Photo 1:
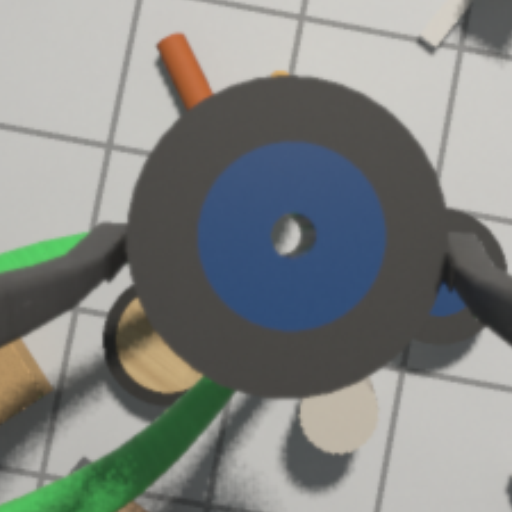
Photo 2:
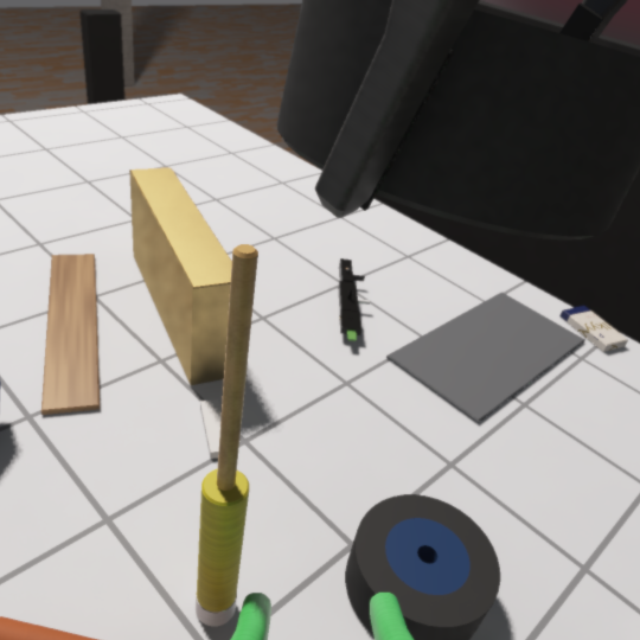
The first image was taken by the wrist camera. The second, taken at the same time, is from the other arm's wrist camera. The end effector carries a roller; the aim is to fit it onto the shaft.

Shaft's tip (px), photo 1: (280, 80)
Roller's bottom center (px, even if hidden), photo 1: (280, 234)
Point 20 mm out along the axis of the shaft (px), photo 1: (272, 57)
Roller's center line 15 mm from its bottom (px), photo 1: (290, 235)
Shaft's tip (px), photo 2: (245, 248)
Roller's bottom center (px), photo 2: (439, 171)
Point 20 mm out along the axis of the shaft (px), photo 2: (255, 138)
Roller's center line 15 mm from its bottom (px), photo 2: (480, 53)
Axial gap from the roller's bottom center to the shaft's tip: 24.9 mm
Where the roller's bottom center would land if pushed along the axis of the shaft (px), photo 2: (397, 318)
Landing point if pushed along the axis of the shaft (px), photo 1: (289, 234)
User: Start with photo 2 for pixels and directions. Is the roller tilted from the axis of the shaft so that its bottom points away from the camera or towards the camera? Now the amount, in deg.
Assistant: Towards, 8.0 degrees
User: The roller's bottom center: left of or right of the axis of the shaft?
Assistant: Right
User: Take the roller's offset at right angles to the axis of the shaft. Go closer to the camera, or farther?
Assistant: Farther.
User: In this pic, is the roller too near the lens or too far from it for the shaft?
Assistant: Too near
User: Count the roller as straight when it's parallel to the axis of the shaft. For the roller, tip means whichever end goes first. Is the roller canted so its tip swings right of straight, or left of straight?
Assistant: Left
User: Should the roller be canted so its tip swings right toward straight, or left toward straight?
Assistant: Right
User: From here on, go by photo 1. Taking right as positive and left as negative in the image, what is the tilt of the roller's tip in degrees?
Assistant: -9.4°
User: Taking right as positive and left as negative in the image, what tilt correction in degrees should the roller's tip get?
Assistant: 9.4°
